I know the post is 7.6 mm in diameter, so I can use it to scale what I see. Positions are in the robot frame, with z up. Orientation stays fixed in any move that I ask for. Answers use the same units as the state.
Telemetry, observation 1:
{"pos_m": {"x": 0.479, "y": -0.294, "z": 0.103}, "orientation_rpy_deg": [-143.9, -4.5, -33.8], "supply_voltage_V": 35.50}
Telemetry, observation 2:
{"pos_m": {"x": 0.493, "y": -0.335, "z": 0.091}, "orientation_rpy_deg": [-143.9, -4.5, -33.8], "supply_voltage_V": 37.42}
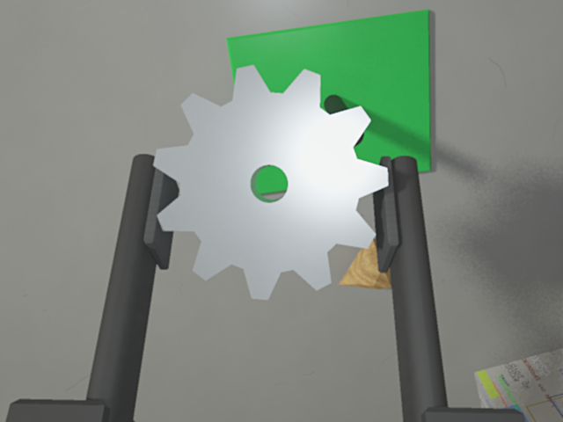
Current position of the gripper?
{"x": 0.493, "y": -0.335, "z": 0.091}
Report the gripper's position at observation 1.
{"x": 0.479, "y": -0.294, "z": 0.103}
